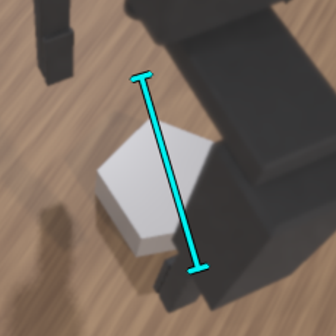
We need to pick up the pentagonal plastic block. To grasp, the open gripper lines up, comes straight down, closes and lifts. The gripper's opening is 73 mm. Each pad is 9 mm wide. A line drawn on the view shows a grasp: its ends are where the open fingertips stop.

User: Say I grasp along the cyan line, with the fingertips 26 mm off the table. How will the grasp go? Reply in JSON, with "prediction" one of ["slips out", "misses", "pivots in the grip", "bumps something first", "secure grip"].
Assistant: {"prediction": "misses"}
